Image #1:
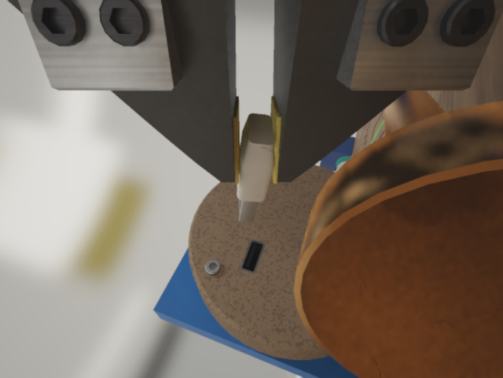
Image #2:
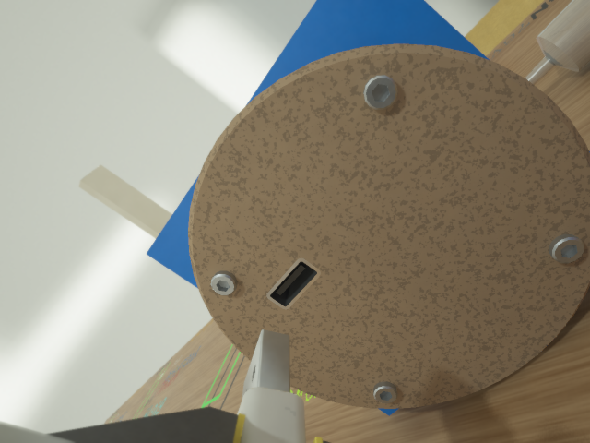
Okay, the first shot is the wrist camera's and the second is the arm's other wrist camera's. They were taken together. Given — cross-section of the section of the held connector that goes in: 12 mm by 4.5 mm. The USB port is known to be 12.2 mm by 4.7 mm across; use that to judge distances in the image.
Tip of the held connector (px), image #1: (245, 206)
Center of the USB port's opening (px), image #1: (252, 255)
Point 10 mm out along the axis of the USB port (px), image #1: (252, 242)
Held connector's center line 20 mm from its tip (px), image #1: (254, 161)
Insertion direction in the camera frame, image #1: [0.01, 0.67, 0.74]
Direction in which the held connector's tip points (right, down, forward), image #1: [-0.13, 0.66, 0.74]
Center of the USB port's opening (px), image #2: (293, 284)
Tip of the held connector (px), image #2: (266, 359)
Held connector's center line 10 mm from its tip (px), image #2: (262, 414)
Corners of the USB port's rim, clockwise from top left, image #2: (301, 260), (318, 272), (285, 307), (269, 296)
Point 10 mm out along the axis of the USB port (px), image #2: (287, 311)
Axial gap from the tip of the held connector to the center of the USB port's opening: 28 mm
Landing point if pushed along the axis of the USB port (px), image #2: (287, 270)
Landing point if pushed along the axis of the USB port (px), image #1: (247, 248)
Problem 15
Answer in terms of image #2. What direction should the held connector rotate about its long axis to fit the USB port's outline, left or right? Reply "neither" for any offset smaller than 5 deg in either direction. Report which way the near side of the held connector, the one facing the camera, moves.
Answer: Right
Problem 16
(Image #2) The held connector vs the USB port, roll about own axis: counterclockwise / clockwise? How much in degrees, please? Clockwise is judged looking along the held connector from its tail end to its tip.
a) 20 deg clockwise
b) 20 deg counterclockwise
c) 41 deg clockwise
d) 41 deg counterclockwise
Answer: b
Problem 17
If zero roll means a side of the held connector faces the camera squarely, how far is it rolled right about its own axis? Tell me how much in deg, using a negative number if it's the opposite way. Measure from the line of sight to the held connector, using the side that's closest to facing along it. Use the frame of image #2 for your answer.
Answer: +12
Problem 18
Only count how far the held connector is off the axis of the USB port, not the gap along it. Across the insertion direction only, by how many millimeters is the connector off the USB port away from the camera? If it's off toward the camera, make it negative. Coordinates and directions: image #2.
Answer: -3 mm
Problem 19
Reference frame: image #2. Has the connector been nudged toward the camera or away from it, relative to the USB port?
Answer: Toward it
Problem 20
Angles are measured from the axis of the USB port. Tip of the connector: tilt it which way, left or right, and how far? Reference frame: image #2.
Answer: 8° to the right
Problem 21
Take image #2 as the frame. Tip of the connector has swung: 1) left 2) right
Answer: 1
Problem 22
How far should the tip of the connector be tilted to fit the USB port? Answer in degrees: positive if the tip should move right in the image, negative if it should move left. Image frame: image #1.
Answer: +8°
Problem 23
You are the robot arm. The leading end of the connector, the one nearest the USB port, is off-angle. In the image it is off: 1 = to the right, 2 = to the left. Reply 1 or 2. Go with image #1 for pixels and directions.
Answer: 2
